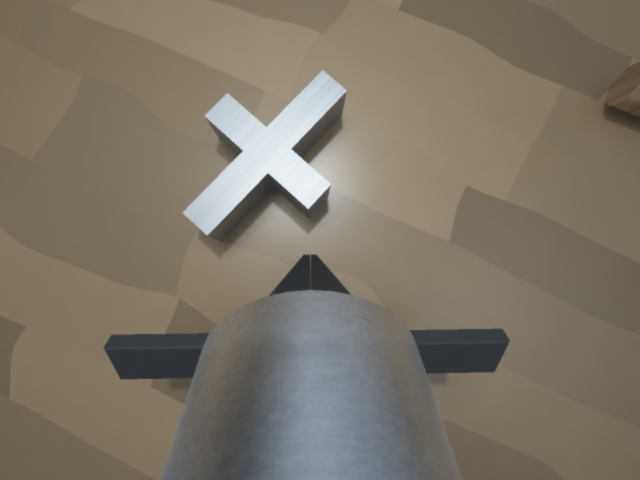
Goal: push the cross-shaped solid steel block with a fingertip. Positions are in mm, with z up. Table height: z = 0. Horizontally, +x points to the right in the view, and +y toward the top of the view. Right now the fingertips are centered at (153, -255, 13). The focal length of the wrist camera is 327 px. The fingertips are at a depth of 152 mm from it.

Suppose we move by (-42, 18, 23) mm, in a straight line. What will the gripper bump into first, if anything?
Nothing
